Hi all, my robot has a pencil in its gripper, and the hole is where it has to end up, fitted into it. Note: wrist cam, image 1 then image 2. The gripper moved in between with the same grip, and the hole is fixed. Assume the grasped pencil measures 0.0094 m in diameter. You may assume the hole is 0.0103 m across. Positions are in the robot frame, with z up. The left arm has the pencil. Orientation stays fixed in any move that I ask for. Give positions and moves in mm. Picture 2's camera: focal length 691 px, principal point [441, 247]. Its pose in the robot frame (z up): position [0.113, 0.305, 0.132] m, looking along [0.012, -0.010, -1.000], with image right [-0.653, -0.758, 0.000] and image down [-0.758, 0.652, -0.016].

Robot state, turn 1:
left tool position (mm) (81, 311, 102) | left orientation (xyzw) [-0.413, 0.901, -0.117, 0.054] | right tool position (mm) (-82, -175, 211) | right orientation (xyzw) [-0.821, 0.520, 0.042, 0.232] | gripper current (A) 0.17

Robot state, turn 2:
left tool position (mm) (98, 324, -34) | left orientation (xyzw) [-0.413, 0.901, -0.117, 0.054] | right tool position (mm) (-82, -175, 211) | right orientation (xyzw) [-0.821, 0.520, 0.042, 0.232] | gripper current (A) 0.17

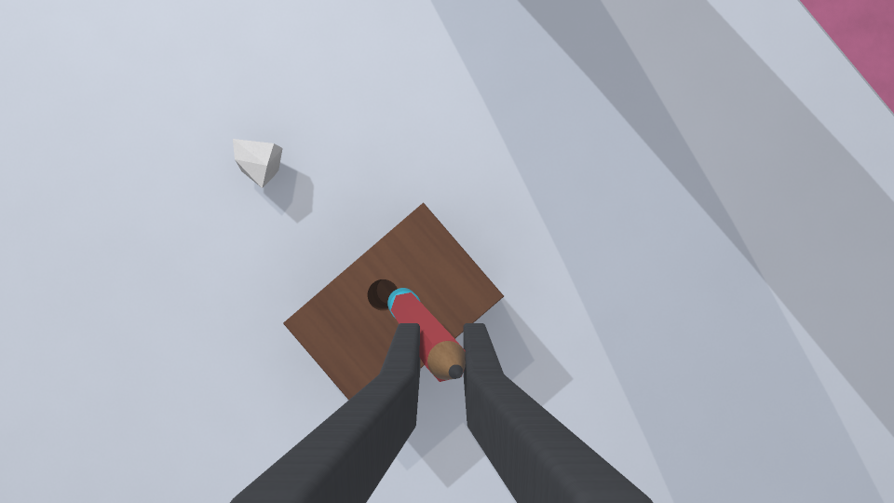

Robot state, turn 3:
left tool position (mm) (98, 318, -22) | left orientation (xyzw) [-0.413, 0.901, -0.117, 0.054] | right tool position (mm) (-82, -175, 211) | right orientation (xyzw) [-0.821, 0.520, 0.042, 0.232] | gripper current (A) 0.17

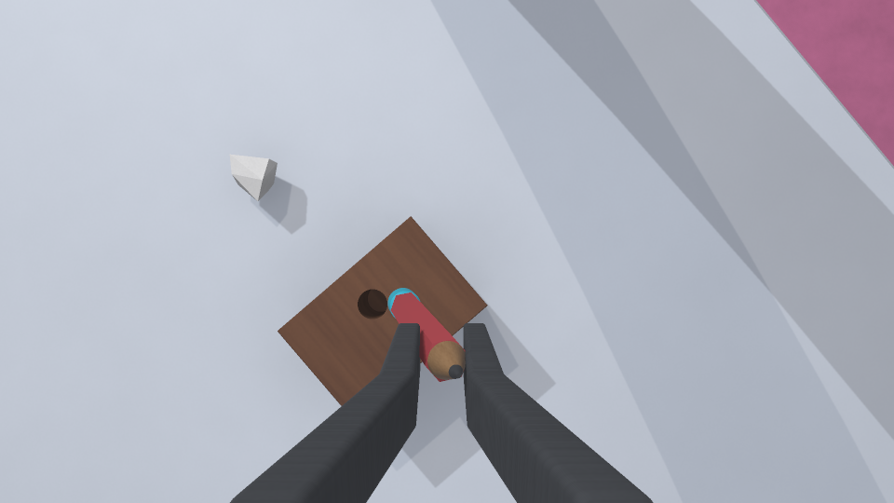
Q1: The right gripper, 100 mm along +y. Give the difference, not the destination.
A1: (0, 100, 0)
